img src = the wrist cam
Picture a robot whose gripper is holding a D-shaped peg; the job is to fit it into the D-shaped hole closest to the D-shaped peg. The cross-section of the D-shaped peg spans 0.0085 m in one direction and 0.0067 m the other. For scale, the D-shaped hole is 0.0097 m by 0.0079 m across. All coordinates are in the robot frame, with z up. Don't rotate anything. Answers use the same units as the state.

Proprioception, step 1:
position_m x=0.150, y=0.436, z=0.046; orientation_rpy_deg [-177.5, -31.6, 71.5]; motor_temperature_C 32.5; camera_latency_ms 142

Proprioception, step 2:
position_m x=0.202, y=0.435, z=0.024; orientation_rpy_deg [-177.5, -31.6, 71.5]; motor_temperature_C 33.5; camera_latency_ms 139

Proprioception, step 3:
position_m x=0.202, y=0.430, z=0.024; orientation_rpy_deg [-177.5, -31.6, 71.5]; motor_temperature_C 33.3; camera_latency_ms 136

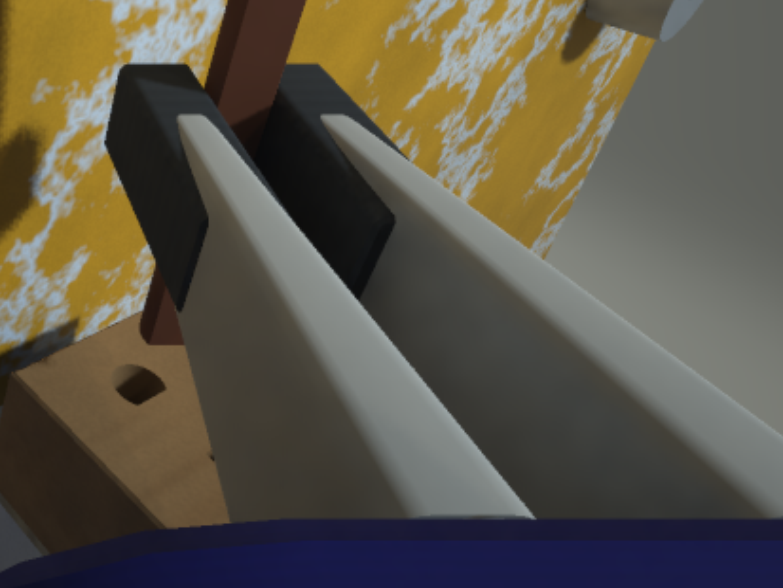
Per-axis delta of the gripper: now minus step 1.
x=0.052, y=-0.006, z=-0.022
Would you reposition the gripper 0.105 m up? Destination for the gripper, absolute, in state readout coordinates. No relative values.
x=0.202, y=0.430, z=0.129
